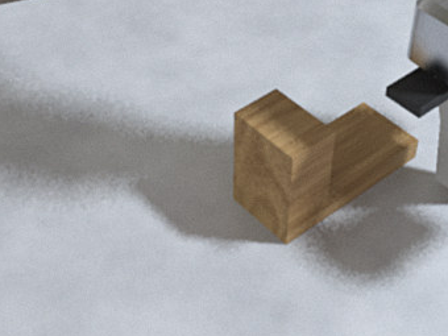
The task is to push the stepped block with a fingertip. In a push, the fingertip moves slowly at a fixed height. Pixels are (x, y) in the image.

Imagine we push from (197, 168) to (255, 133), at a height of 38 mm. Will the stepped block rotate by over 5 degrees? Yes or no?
Yes
